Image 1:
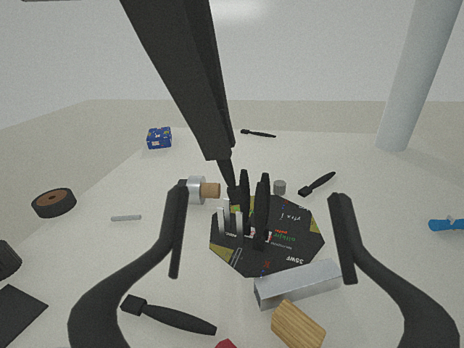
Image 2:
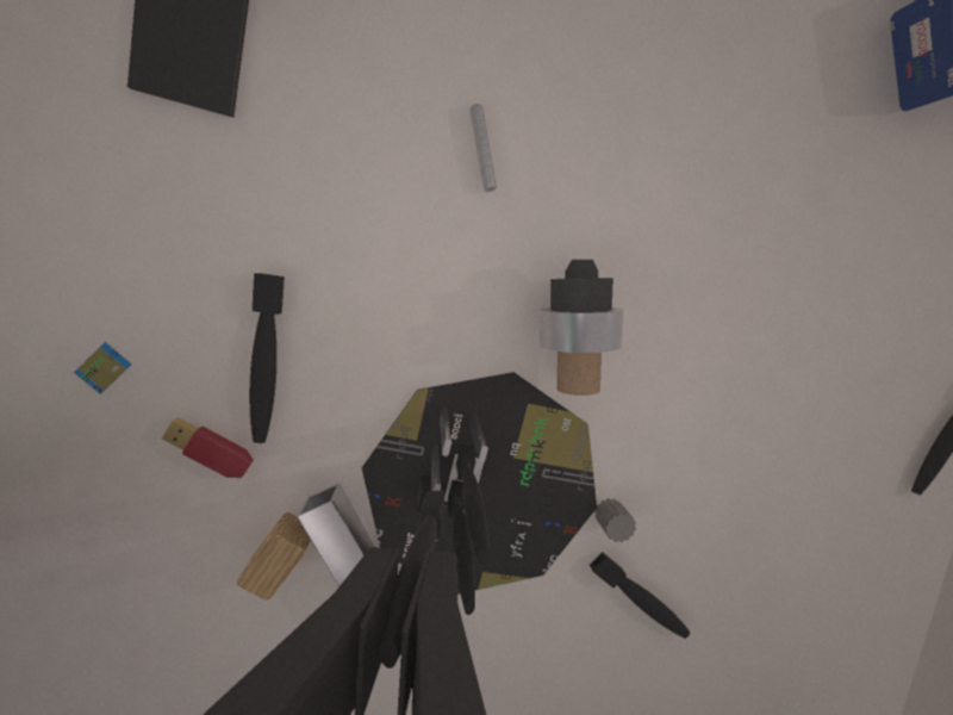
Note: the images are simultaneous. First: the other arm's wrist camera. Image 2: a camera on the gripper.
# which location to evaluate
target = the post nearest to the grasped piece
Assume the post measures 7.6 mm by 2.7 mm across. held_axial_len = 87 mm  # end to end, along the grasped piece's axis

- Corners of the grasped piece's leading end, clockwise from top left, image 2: (427, 490), (444, 489), (446, 518), (429, 519)
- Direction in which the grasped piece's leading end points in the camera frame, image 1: [0.24, 0.75, 0.62]
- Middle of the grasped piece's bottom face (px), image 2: (436, 504)
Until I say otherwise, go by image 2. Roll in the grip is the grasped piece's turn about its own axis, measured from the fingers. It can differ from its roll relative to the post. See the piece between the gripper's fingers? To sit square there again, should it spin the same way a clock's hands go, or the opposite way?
It should spin the same way as a clock's hands, by 9°.
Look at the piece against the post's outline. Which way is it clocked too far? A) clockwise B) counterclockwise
B
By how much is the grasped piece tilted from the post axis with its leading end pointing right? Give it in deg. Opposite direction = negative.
7
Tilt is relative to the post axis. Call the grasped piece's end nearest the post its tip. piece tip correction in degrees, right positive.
-7
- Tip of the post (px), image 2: (436, 491)
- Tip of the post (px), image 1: (239, 212)
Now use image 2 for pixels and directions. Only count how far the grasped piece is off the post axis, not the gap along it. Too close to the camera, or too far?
Too close.
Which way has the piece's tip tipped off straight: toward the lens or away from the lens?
Away from the lens, by 10°.
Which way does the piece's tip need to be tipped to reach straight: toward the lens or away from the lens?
Toward the lens, by 10°.
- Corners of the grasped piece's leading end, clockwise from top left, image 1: (231, 200), (243, 198), (243, 204), (231, 205)
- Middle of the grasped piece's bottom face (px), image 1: (237, 202)
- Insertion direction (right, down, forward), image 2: [-0.11, -0.20, 0.97]
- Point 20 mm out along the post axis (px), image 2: (437, 517)
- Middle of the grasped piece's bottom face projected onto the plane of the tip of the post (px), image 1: (237, 212)
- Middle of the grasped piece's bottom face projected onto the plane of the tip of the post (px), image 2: (436, 488)
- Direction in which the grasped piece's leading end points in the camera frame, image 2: [0.03, -0.02, 1.00]
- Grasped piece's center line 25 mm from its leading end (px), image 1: (231, 183)
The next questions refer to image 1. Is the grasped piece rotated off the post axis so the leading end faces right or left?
Right
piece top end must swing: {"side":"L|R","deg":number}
{"side":"R","deg":11}
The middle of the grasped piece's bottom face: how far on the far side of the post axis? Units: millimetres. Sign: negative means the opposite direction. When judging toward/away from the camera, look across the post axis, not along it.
0.2
